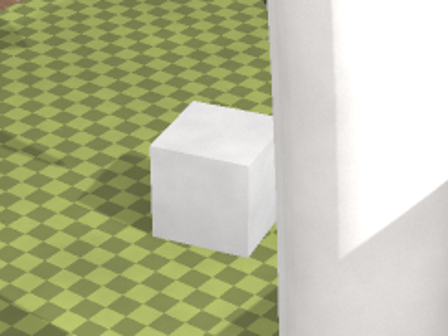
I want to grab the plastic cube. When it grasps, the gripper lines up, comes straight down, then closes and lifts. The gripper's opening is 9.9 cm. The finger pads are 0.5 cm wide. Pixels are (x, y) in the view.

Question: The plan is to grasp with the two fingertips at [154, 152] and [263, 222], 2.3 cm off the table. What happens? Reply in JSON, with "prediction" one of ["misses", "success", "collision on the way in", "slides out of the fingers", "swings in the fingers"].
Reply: {"prediction": "success"}
